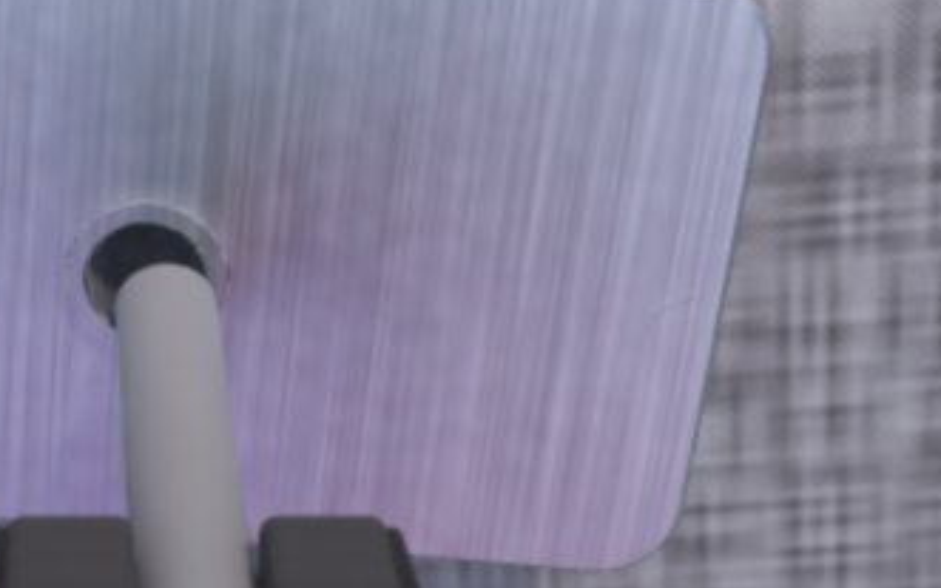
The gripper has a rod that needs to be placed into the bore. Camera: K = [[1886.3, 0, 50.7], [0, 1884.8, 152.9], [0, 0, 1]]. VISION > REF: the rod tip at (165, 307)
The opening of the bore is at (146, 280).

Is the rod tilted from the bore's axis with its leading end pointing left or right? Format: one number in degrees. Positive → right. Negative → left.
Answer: -5.0
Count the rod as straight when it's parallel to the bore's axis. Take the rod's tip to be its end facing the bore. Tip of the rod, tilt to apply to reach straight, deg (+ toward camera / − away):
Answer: -6.5°
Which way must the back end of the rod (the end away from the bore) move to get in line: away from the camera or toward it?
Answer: Toward it
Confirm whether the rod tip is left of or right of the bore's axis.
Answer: Right
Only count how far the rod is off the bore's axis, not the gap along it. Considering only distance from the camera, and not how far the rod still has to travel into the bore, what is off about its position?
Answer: It is too far from the camera
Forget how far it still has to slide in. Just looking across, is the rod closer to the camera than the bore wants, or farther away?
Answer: farther away
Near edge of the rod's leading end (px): (169, 264)
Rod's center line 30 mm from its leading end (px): (185, 502)
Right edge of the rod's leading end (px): (215, 308)
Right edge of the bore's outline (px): (205, 284)
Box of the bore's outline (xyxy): [87, 225, 205, 333]
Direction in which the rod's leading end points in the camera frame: [0.00, -0.46, 0.89]
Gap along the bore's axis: 0.8 mm
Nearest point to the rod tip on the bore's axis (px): (145, 283)
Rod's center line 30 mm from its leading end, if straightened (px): (156, 466)
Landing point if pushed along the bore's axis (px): (165, 303)
